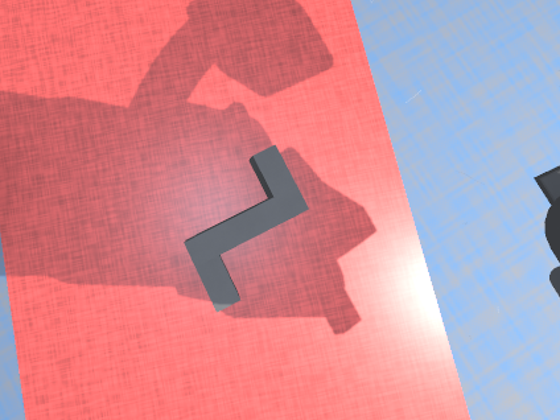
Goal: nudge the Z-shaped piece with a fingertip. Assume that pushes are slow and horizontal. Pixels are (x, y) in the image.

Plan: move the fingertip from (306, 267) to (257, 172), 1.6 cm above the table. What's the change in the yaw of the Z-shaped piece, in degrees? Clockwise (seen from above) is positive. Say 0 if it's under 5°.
-48
